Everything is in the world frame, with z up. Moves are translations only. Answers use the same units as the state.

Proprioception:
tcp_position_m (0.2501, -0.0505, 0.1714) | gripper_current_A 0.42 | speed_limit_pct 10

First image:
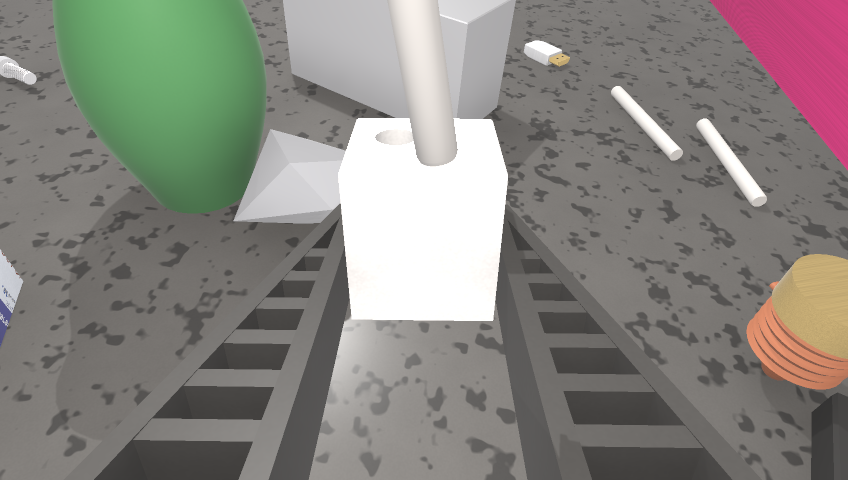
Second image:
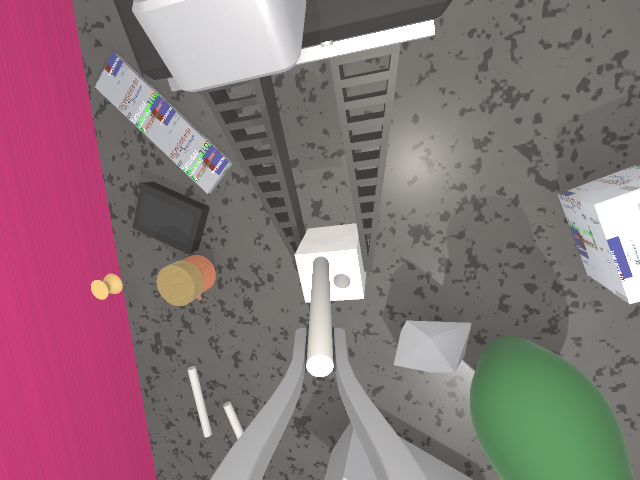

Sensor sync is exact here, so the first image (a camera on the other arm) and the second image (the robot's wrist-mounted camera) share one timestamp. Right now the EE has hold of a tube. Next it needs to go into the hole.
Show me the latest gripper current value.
0.42 A
